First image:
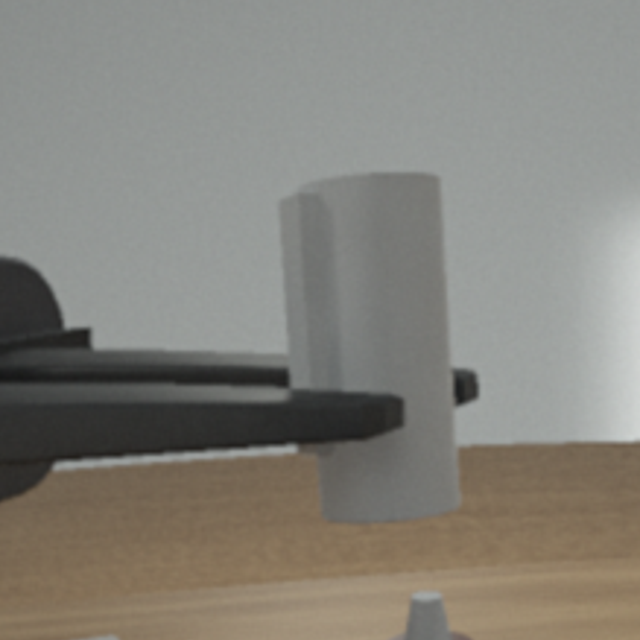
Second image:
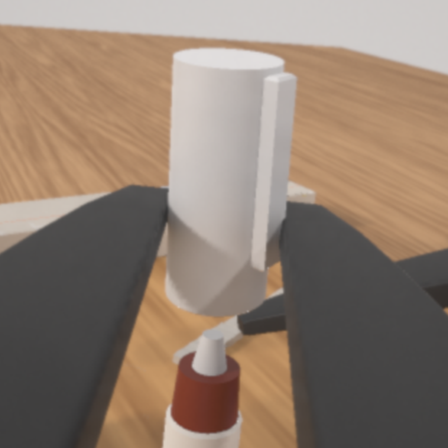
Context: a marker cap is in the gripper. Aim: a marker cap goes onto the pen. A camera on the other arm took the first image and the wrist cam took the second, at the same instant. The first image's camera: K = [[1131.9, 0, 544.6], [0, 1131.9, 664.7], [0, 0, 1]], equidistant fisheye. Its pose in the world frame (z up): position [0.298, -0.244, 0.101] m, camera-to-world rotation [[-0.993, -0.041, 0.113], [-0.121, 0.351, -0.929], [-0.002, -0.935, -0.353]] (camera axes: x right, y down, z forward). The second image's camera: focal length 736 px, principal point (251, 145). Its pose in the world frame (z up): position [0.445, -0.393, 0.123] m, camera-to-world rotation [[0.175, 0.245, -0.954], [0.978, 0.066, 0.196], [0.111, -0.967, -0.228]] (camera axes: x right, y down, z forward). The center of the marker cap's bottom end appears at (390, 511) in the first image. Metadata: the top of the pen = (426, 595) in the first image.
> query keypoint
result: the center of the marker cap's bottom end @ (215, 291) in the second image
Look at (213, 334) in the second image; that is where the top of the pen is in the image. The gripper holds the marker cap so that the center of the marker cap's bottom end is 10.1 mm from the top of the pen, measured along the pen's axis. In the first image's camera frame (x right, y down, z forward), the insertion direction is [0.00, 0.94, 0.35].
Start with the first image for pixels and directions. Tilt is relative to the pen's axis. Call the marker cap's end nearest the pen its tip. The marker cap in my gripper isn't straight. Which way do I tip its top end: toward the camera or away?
Toward the camera.
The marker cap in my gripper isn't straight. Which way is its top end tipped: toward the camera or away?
Away from the camera.
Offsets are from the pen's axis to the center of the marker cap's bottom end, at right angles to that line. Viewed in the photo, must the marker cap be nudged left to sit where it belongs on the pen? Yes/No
No
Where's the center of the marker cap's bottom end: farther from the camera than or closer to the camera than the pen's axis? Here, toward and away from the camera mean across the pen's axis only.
farther
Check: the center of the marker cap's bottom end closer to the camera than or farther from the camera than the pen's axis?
farther
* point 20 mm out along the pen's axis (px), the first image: (421, 431)
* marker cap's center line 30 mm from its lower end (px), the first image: (373, 261)
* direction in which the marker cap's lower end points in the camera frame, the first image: [0.05, 0.95, 0.29]
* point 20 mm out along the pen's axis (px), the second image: (224, 227)
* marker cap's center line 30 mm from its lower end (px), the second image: (225, 118)
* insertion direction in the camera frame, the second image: [-0.11, 0.97, 0.23]
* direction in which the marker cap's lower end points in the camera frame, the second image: [-0.06, 0.95, 0.29]
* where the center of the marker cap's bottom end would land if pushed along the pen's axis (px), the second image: (209, 346)
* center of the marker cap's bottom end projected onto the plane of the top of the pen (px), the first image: (394, 592)
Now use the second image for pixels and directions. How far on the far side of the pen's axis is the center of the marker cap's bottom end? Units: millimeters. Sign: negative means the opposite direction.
-4.4
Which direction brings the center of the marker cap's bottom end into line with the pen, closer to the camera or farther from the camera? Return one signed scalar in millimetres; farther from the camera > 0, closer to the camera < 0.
4.4
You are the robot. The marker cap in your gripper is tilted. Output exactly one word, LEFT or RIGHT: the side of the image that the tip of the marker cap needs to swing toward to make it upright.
LEFT
